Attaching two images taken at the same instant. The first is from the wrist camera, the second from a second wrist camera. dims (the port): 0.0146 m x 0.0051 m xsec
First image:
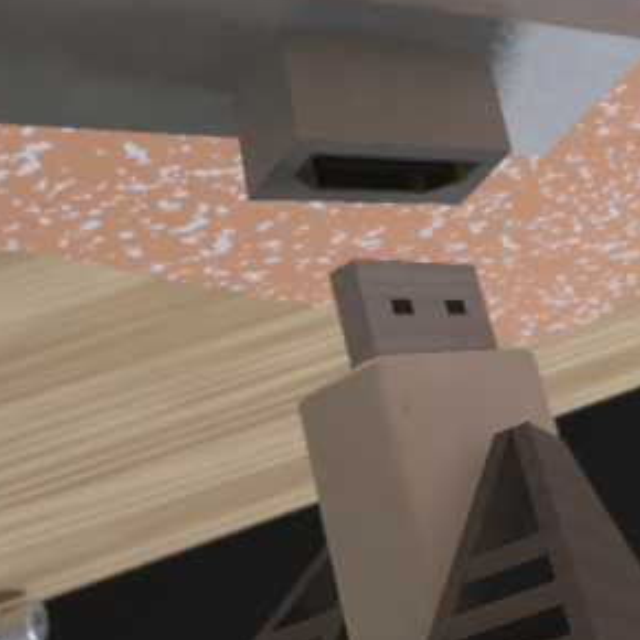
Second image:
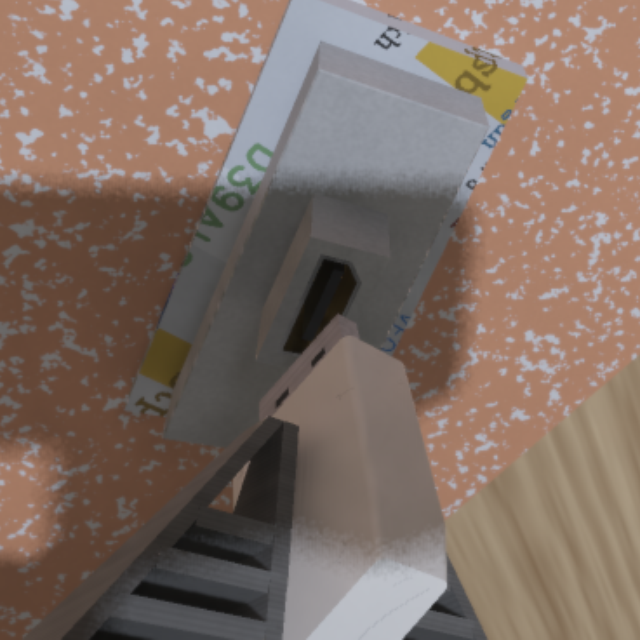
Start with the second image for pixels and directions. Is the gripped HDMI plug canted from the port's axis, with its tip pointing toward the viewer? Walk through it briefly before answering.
If it were straight, the gripped HDMI plug would be seen about 38° from end-on
It's seen about 35° from end-on
Its rear end leans 38 - 35 = 3° toward the viewer, so its tip points away from the viewer
=> No
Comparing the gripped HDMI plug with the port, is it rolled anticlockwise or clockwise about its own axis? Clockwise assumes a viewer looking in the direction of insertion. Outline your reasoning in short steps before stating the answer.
Across its tip, its midline runs from (298, 356) to (329, 372)
Matched to the port, that would run from (295, 361) to (333, 367)
So it's rolled about 18° clockwise
=> Clockwise
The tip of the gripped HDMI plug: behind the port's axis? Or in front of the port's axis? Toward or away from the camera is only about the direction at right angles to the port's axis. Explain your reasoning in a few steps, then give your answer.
The second image: tip at (314, 364), port at (322, 309)
The first image: tip at (397, 271), port at (386, 174)
Let g be the gap along the axis, d the offset away from the second image's camera, and s the offset to the right in the second image
s ≈ -0.7 mm
In the second image it looks 6.4 mm out along the axis: 0.58 g + 0.81 d = 6.4
In the first image it looks 8.4 mm out along the axis: 0.88 g - 0.1 d + 0.46 s = 8.4
Solving: g = 10.0 mm, d = 0.7 mm
=> Behind
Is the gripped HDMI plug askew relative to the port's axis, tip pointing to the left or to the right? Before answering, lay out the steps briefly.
Tip at (314, 364)
30 mm back along its center line: (336, 549)
If it were straight, that would be at (302, 572)
The difference has a component of 33.1 px to the right
At about 11.64 px/mm, that's 33.1 / 11.64 = 2.8 mm
Its rear end leans asin(2.8 / 30) = 5° that way, so its tip points to the left
=> Left
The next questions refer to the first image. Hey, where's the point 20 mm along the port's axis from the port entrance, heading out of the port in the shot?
(428, 382)
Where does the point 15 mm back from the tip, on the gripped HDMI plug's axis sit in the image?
(441, 441)
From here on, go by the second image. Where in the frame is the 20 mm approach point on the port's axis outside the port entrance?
(317, 416)
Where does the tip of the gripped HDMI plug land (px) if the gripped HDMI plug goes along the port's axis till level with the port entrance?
(316, 315)
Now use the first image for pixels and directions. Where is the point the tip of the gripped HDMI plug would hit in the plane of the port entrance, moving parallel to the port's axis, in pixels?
(377, 171)
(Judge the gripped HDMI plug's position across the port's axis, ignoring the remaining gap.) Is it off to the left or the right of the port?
left
